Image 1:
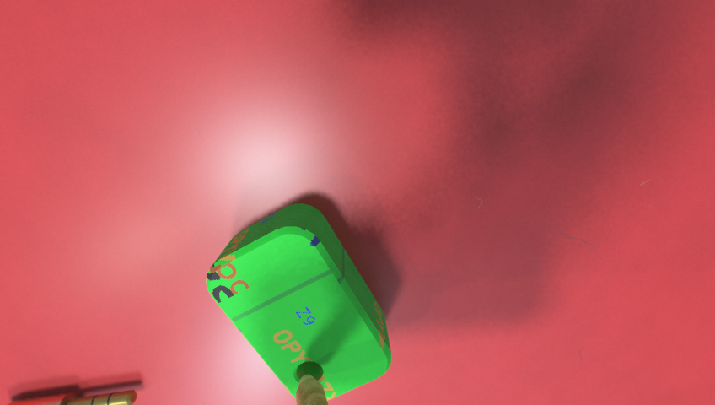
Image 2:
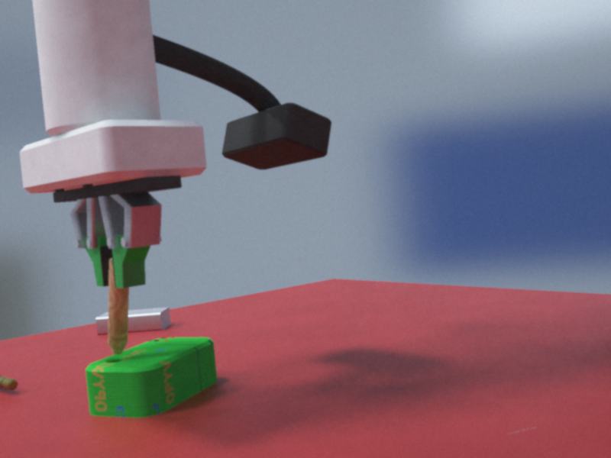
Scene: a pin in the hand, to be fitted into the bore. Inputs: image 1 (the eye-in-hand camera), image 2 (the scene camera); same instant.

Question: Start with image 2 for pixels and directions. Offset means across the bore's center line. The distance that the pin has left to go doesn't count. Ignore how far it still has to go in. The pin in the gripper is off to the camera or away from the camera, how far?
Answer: Away from the camera, 1 mm.
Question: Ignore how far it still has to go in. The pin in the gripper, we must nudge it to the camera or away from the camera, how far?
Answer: To the camera, 1 mm.
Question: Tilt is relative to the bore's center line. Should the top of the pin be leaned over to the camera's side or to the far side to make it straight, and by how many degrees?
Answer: To the far side, 16 degrees.
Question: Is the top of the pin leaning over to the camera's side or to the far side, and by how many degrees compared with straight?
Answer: To the camera's side, 16 degrees.
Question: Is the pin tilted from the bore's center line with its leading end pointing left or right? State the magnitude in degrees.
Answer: Left, 6 deg
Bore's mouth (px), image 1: (309, 373)
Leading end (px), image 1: (306, 379)
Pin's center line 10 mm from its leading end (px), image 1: (311, 401)
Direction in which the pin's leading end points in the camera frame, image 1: [-0.32, -0.31, 0.89]
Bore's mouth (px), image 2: (117, 359)
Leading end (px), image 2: (117, 352)
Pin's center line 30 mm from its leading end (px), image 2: (118, 300)
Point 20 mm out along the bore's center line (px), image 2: (113, 322)
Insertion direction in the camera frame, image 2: [0.09, 1.00, 0.04]
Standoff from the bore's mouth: 4 mm
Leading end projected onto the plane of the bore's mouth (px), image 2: (118, 359)
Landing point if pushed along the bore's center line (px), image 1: (307, 371)
